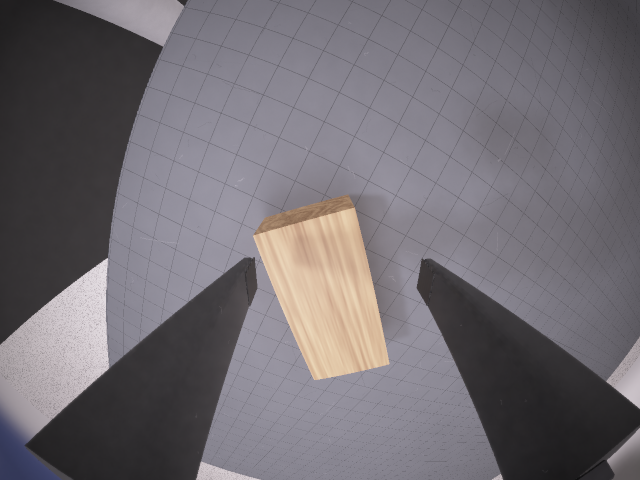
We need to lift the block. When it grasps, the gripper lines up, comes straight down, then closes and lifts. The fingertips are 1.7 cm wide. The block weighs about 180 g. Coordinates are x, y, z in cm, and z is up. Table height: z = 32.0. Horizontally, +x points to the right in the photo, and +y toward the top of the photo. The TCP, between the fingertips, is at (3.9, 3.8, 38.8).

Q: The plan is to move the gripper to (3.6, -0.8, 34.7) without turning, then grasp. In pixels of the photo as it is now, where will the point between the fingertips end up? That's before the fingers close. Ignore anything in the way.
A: (328, 304)

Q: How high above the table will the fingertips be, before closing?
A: 2.7 cm

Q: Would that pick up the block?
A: Yes.

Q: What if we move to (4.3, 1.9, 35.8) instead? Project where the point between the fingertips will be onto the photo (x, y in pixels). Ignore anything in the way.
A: (342, 278)

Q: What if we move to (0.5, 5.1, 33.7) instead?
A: (281, 218)

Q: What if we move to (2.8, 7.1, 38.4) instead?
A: (316, 206)

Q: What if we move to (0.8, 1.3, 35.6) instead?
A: (285, 284)

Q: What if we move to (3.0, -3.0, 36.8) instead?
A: (320, 348)

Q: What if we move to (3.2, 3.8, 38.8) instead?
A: (325, 274)

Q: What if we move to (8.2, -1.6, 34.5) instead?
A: (391, 311)

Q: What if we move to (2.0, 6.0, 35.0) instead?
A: (303, 210)
